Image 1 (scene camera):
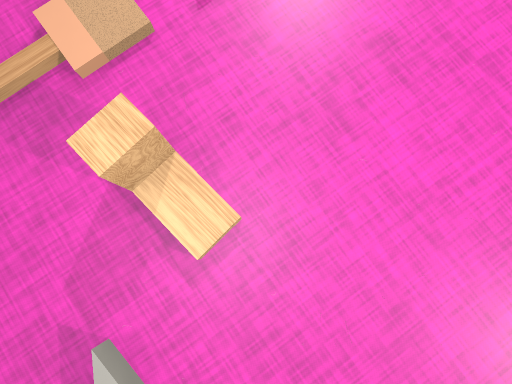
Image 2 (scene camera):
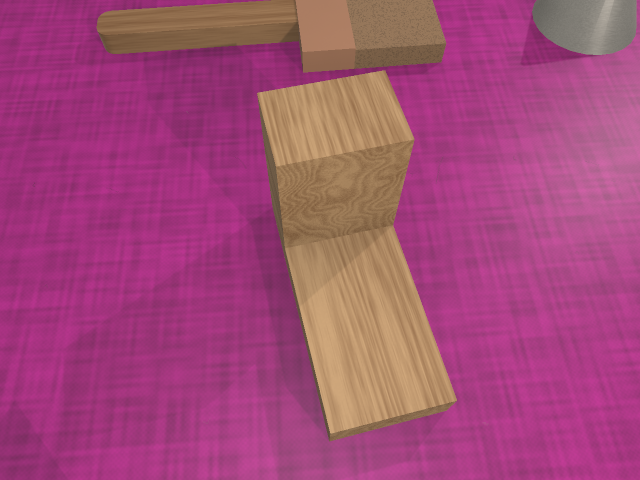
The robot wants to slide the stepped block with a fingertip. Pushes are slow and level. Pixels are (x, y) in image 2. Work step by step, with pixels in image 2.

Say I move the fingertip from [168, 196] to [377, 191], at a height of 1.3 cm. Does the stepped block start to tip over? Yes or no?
Center of mass: [342, 232]
The push is 1.3 cm up, and the edge of the base is 2.5 cm past the center of mass.
Tipping takes table friction over about 1.9, and most tables have less.
Answer: No
